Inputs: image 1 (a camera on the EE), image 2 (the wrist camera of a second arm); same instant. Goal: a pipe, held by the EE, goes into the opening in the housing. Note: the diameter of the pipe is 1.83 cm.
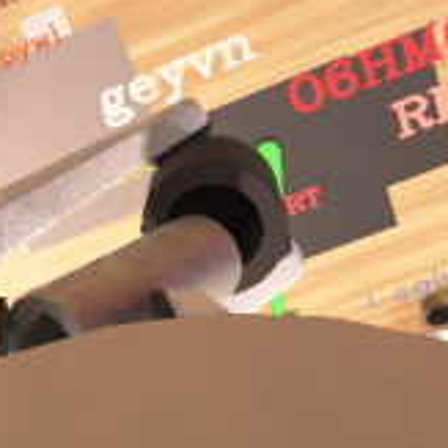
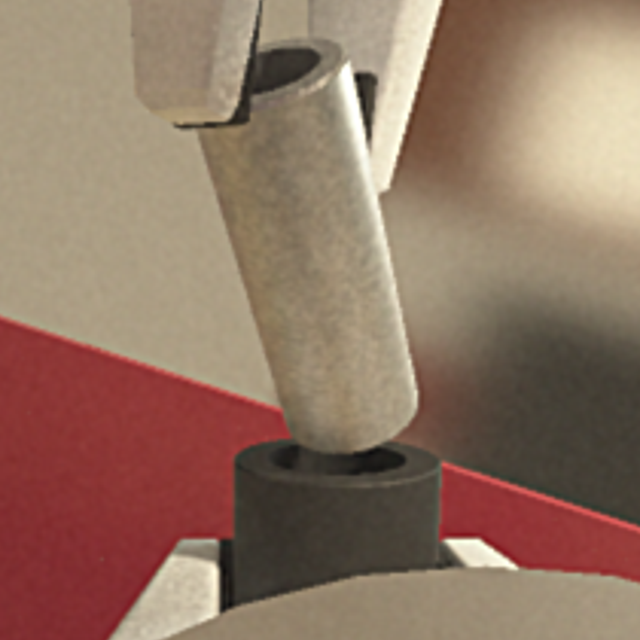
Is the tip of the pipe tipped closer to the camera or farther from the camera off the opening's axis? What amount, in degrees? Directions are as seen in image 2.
28° farther
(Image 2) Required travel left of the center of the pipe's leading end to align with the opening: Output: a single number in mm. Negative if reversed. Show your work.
Tip at (351, 408), opening at (336, 457)
Gap along the axis ≈ 7.9 mm
Pushed straight in, it lands at (349, 464)
Its miss has a component of 13.6 px right
Scale that way ≈ 7.17 px/mm
Offset = 13.6 / 7.17 = 1.9 mm
=> 1.9
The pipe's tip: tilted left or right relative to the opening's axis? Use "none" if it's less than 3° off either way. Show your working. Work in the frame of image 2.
Tip at (351, 408)
30 mm back along its center line: (302, 216)
If it were straight, that would be at (356, 183)
The difference has a component of 51.4 px left
At about 8.01 px/mm, that's 51.4 / 8.01 = 6.4 mm
Its rear end leans asin(6.4 / 30) = 12° that way, so its tip points right
=> right
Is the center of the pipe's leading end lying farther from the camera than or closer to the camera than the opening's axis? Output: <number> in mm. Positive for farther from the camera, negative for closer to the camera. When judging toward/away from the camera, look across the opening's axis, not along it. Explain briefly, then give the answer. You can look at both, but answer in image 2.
Image 2: tip at (351, 408), opening at (336, 457)
Image 1: tip at (199, 259), opening at (213, 230)
Let g be the gap along the axis, d the offset away from image 2's camera, and s the offset to the right in image 2
s ≈ 1.9 mm
In image 2 it looks 6.8 mm out along the axis: 0.97 g + 0.23 d = 6.8
In image 1 it looks -2.6 mm across the axis (right is positive): 0.89 d + 0.45 s = -2.6
Solving: g = 7.9 mm, d = -3.9 mm
=> -3.9
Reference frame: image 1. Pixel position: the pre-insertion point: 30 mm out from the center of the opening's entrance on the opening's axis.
(213, 281)
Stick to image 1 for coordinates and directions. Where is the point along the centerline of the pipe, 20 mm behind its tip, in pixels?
(142, 291)
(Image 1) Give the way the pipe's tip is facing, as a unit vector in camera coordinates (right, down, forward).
[0.68, -0.26, 0.68]
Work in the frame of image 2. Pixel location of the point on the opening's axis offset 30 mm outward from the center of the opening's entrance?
(340, 243)
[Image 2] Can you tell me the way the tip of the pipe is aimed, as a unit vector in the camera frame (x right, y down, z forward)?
[0.26, 0.75, 0.61]
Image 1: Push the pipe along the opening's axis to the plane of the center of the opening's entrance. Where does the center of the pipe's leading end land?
(200, 246)
